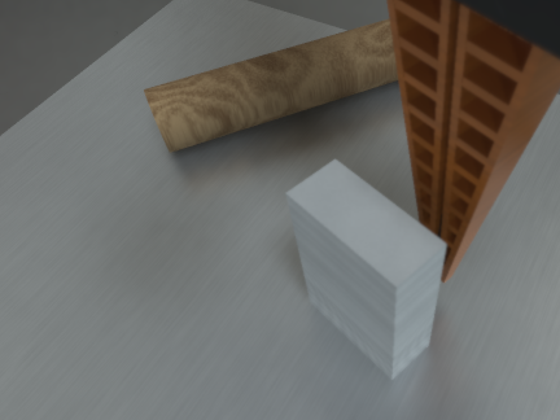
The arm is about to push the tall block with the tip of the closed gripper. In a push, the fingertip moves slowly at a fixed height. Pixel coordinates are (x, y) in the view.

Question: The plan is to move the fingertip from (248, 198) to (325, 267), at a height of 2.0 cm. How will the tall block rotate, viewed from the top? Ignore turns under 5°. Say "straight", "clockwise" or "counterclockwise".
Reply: straight
